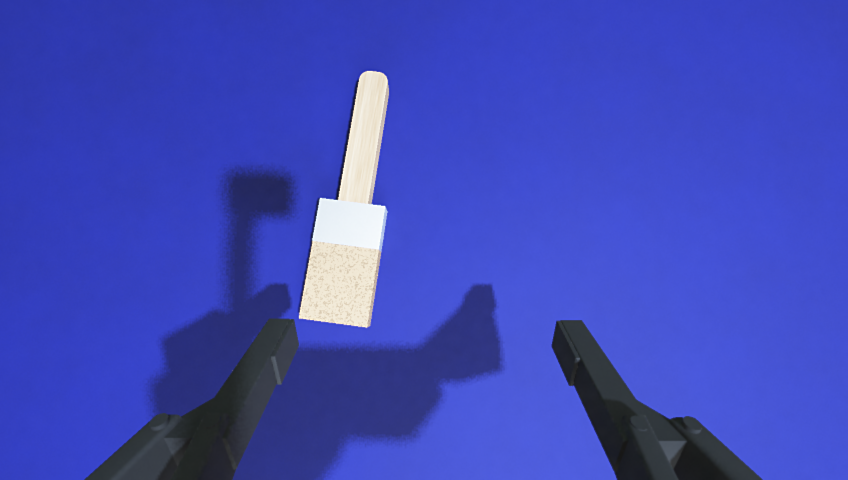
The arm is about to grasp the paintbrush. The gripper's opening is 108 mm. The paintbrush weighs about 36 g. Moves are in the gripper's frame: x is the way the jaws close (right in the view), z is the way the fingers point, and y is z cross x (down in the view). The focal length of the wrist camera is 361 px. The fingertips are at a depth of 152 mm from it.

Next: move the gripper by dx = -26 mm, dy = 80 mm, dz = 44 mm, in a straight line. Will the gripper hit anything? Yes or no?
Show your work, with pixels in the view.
Path of the gripper's tip: [425, 332] to [384, 386]
Height above the table: 66 mm to -16 mm
After 73 mm, a finger hits the table at [282, 385].
Answer: Yes
